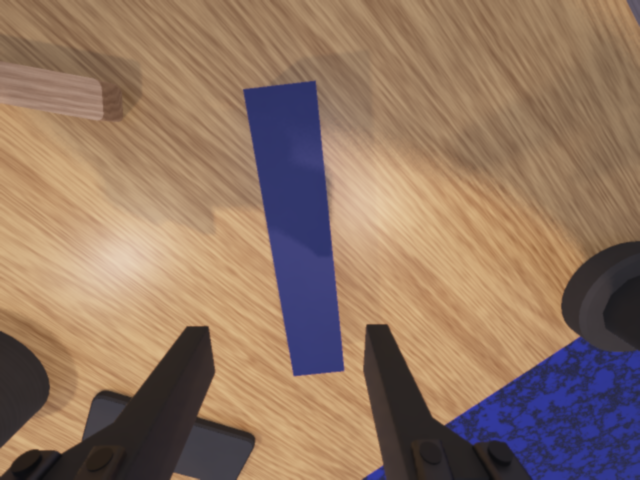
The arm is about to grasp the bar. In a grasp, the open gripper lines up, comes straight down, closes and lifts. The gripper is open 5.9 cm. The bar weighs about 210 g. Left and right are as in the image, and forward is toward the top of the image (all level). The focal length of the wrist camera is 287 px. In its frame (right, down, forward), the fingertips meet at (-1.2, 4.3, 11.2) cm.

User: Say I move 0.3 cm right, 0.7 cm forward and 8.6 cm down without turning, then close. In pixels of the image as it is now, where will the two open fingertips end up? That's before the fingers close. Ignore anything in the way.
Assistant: (258, 251) and (347, 250)

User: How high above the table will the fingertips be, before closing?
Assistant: 2.5 cm

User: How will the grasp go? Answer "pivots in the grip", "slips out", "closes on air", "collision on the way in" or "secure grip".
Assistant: secure grip

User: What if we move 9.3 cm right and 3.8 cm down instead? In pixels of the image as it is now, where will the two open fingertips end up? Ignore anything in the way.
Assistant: (417, 297) and (529, 296)

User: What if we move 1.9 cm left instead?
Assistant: (163, 351) and (316, 349)

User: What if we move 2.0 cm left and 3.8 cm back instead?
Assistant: (177, 423) and (314, 420)

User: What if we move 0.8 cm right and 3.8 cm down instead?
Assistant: (252, 298) and (366, 297)

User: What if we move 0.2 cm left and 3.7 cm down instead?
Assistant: (231, 299) and (347, 298)

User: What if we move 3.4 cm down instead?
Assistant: (235, 302) and (352, 301)

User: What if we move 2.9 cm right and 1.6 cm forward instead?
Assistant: (287, 314) and (444, 312)

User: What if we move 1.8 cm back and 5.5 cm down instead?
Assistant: (247, 310) and (347, 309)
